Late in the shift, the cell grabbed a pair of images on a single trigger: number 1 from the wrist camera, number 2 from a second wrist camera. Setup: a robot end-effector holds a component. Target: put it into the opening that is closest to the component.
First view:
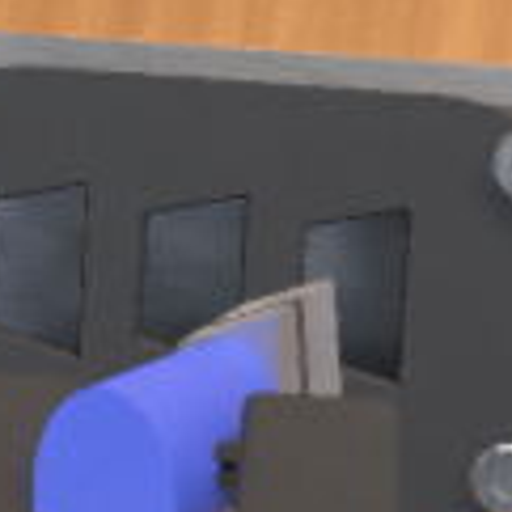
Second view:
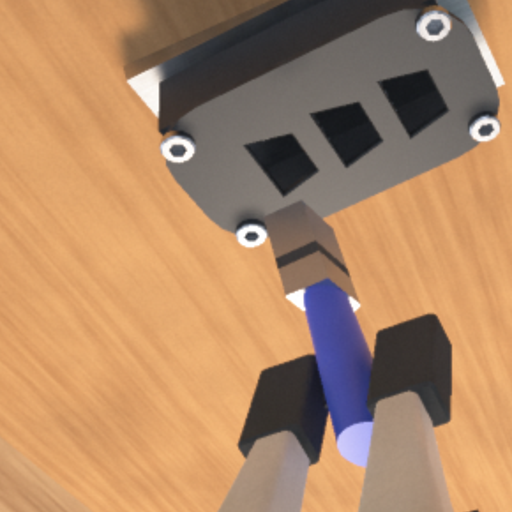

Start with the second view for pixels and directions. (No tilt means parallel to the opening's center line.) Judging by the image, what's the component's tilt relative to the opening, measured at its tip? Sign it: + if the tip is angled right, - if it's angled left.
-6°
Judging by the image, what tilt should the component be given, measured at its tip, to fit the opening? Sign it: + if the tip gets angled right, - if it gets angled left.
6°
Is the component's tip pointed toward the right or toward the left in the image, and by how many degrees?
Toward the left, 6°
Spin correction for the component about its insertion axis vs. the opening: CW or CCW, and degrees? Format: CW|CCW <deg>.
CW 8
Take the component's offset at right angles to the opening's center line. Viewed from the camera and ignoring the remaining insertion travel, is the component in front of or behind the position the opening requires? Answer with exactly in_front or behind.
in_front
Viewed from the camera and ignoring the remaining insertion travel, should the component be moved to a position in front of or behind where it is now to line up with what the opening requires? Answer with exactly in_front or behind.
behind
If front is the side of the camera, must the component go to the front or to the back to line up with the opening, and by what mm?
To the back, 2.8 mm.
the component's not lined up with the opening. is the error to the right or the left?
to the right
